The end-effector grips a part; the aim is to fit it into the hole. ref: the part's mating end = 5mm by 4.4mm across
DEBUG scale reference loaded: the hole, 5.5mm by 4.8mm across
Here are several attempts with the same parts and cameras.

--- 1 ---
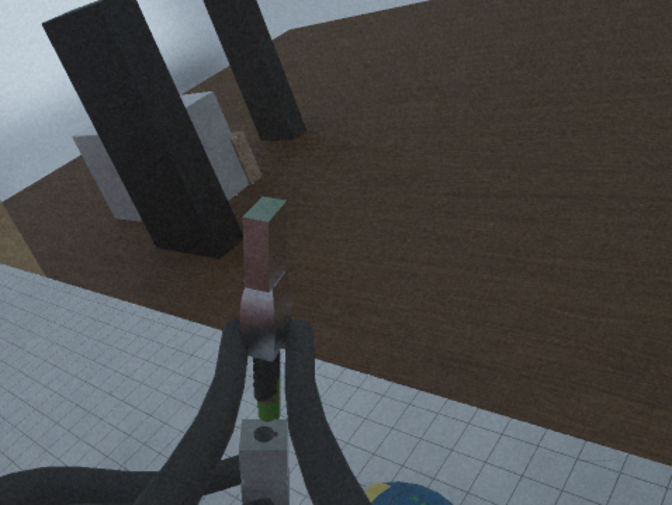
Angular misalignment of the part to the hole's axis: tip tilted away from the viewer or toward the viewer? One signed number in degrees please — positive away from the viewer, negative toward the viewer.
0
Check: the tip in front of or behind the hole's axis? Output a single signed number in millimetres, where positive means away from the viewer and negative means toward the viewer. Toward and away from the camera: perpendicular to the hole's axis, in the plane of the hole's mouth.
1
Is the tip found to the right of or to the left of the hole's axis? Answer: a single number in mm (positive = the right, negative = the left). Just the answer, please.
1
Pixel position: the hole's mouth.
(263, 434)
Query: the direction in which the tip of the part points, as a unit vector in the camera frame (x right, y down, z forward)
[0.00, 0.92, 0.40]

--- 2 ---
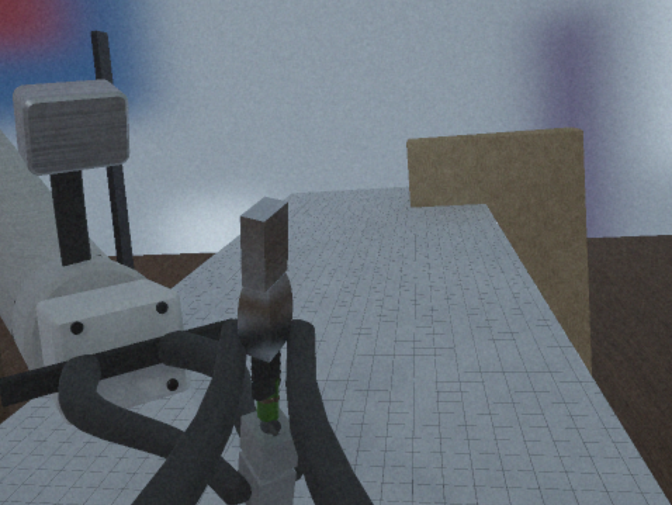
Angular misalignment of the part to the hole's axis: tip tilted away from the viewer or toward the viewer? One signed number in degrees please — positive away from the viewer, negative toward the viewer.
0
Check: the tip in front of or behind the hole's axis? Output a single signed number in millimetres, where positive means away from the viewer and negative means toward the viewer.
2
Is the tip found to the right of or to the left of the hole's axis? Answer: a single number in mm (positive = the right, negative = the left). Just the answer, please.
-1
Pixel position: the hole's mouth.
(270, 425)
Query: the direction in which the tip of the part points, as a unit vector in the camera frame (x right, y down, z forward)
[0.00, 0.92, 0.40]

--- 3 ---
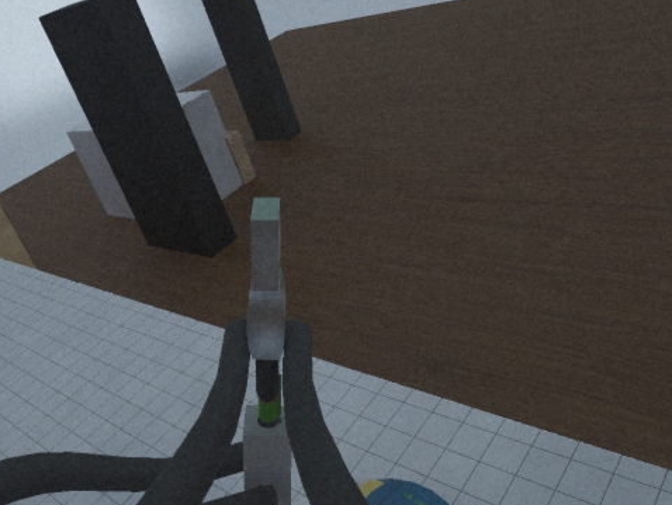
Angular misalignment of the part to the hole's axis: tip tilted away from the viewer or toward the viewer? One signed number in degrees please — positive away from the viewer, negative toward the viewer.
0
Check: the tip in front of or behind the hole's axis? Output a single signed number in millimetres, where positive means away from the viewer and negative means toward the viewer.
0
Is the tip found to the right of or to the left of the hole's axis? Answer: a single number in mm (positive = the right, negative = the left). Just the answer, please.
0
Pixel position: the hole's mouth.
(267, 420)
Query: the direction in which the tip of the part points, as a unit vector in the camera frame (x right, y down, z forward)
[0.00, 0.92, 0.40]

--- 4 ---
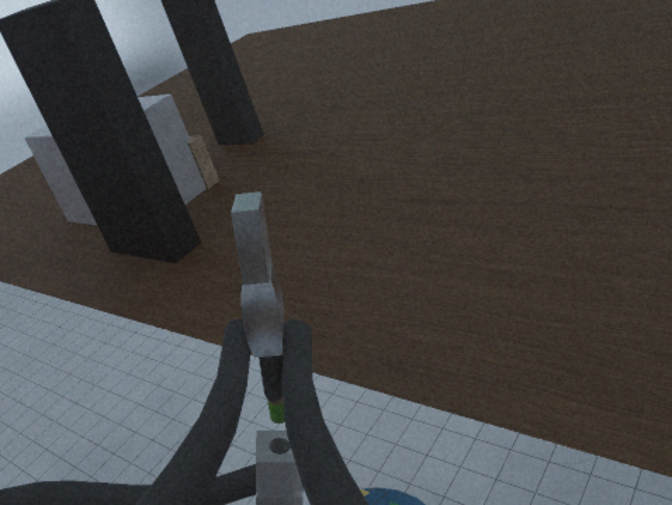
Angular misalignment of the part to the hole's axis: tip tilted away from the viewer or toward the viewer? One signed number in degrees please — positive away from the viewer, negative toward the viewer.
-4
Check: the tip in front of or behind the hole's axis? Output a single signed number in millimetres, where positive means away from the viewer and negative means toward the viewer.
0
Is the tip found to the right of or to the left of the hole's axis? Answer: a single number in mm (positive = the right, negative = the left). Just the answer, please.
0
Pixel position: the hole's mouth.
(279, 445)
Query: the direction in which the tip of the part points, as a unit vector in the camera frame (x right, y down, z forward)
[0.13, 0.94, 0.32]

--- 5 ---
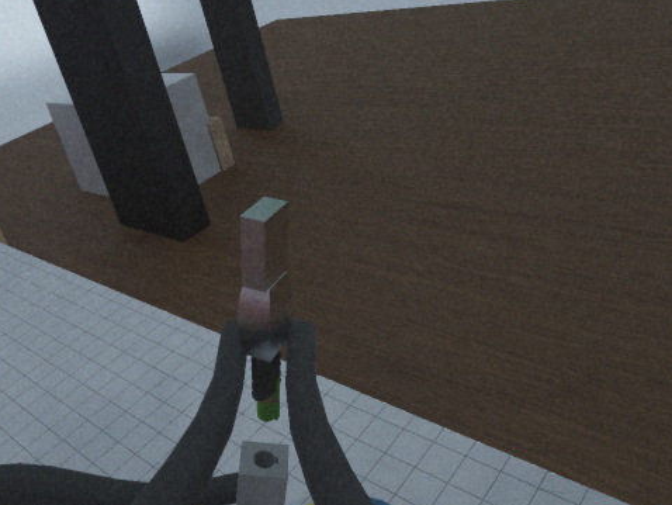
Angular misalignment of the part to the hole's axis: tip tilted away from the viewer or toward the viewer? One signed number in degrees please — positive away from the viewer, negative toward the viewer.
-1
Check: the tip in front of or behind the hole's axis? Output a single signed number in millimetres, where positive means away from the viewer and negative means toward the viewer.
6
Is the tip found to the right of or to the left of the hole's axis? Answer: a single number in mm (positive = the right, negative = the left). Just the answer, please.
-1
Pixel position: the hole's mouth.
(264, 459)
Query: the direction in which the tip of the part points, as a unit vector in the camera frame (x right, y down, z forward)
[0.00, 0.92, 0.40]

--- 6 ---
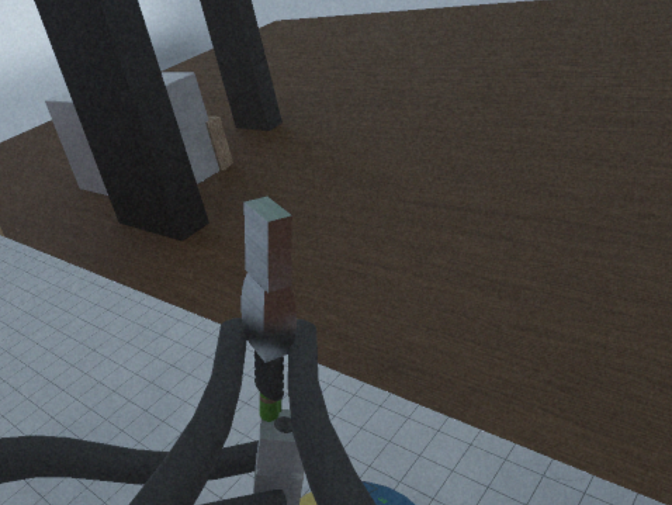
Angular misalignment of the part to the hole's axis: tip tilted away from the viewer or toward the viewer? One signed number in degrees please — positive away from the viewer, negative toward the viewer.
0
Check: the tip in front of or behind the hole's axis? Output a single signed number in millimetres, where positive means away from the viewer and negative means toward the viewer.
2
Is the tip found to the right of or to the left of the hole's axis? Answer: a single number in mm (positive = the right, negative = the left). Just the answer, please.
-4
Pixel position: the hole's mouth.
(285, 424)
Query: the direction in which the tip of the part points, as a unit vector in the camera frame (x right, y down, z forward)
[0.00, 0.92, 0.40]

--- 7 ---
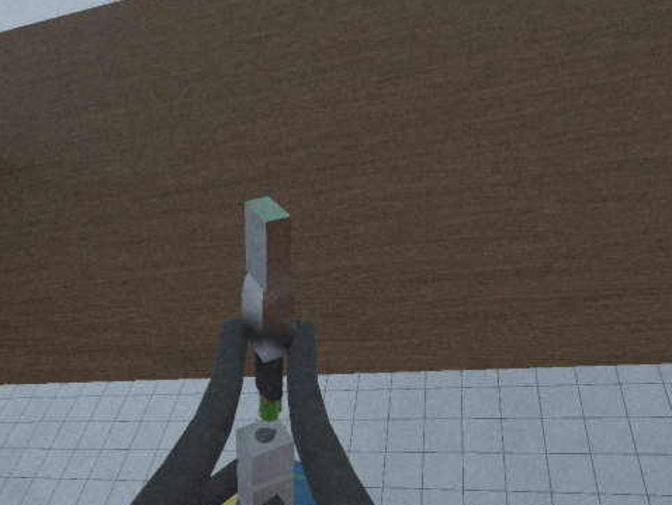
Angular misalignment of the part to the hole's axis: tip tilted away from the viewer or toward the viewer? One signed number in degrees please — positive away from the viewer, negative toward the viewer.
0
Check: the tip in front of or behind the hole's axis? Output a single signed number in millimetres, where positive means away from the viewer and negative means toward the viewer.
-2
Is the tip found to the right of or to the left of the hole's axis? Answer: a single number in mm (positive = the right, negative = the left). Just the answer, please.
1
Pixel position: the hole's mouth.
(264, 435)
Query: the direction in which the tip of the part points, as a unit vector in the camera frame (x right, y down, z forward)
[0.00, 0.92, 0.40]
